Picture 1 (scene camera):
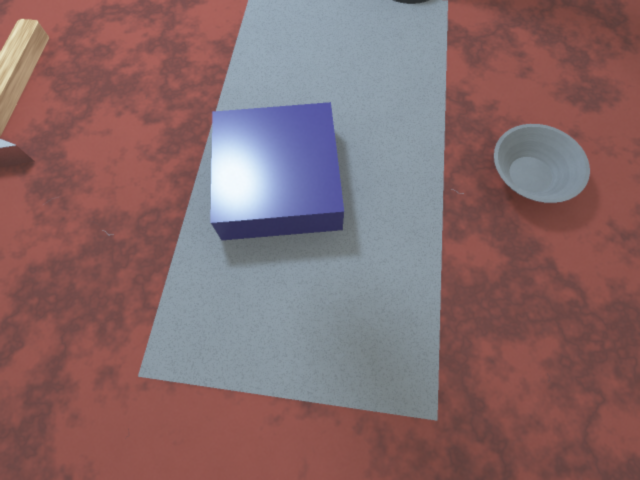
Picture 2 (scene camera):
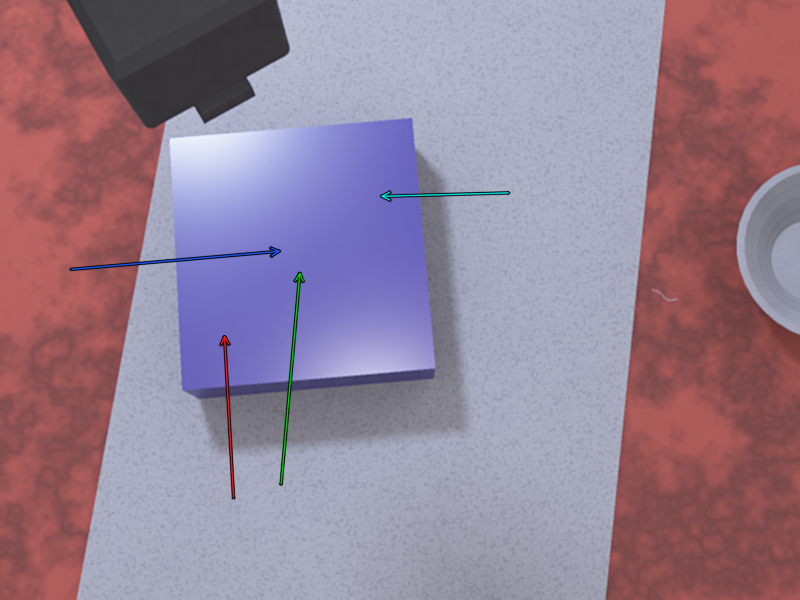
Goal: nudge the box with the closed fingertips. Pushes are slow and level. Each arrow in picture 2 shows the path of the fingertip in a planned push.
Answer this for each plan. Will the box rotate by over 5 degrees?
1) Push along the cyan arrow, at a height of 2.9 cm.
Yes.
